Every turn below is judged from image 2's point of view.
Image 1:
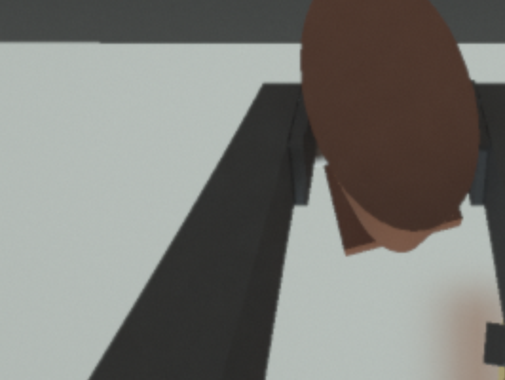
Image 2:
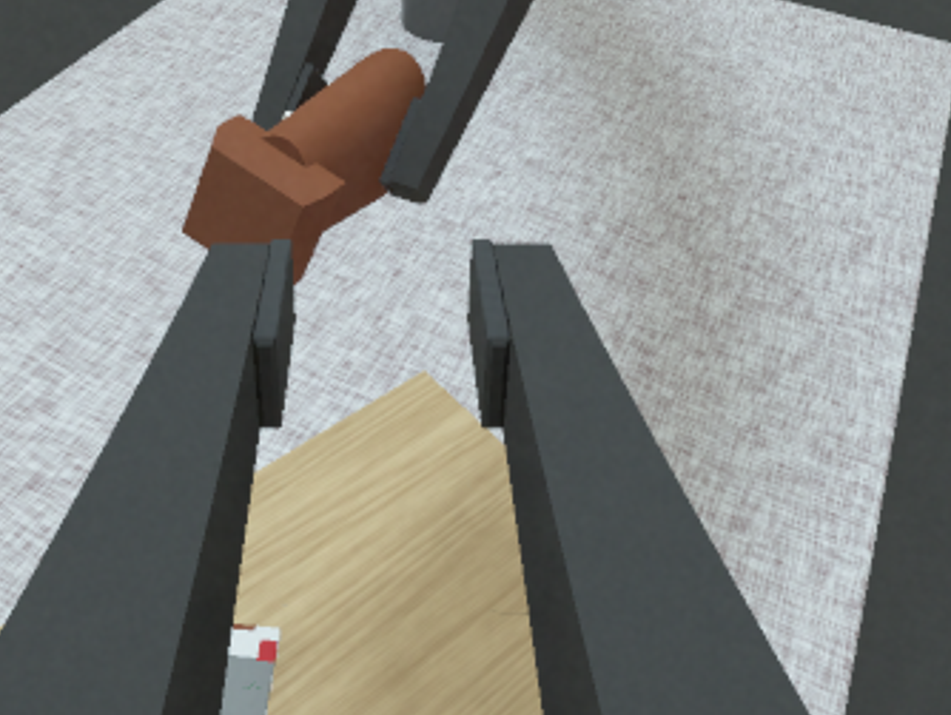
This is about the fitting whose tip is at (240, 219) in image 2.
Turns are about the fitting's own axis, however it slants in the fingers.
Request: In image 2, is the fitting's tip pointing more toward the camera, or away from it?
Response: Toward
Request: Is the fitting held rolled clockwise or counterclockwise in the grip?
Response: Clockwise
